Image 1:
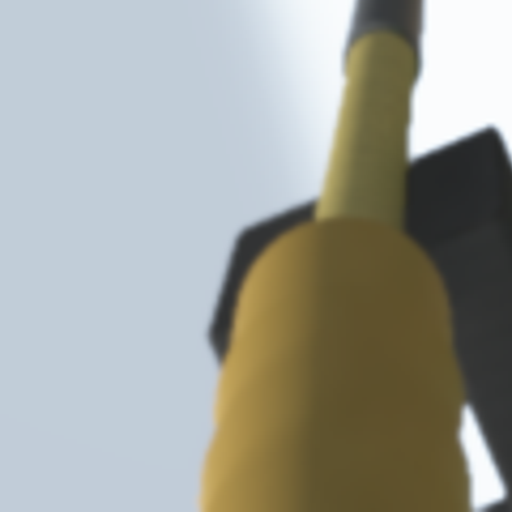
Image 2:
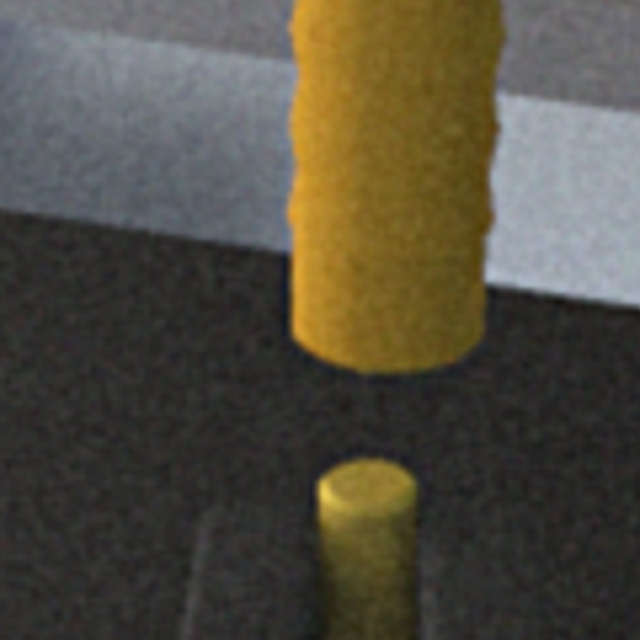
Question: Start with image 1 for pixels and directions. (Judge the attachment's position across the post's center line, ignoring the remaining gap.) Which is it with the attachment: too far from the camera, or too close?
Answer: Too close to the camera, 4.1 mm.
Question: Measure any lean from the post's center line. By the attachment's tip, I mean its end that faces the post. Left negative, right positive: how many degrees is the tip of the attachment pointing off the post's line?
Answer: -3°
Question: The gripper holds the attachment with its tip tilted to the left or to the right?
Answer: The tip is tilted to the left.
